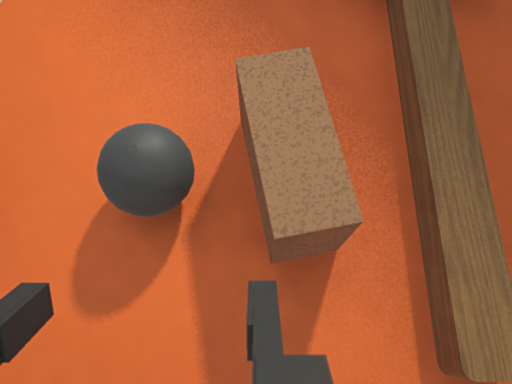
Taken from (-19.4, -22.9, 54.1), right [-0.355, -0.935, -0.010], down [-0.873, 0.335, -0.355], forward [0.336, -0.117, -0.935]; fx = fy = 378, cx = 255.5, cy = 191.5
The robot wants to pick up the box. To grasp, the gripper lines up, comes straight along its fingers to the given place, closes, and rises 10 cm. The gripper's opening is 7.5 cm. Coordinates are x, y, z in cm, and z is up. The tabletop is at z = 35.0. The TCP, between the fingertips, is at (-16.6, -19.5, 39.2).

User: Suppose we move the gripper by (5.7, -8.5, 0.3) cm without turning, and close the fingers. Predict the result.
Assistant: It's held firmly, and lifts cleanly.
